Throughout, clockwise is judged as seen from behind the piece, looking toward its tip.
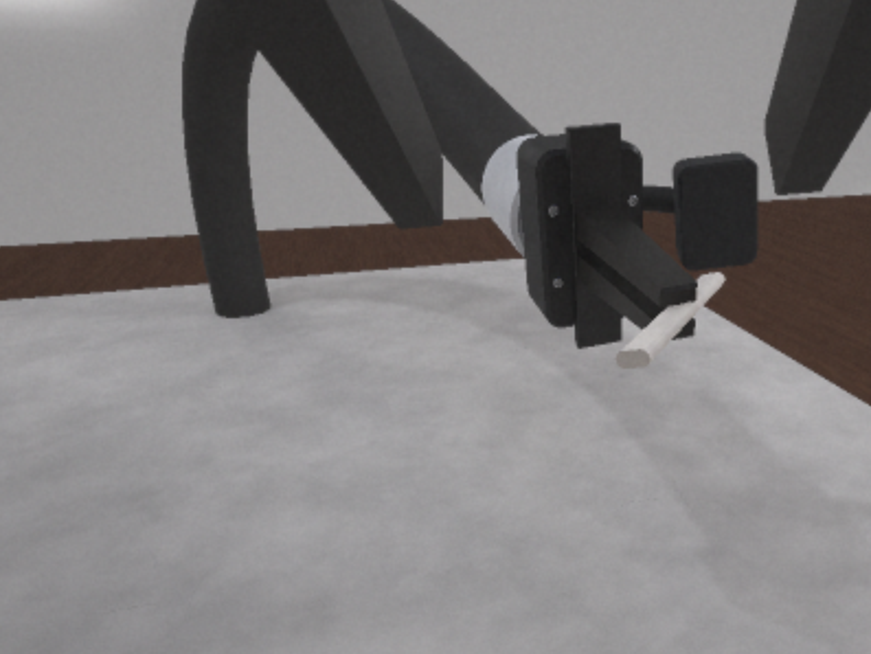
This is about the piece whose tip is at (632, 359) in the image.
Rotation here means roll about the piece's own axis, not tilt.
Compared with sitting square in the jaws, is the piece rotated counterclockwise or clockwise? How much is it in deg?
clockwise, 16°

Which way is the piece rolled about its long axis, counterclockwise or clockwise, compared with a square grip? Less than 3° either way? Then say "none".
clockwise
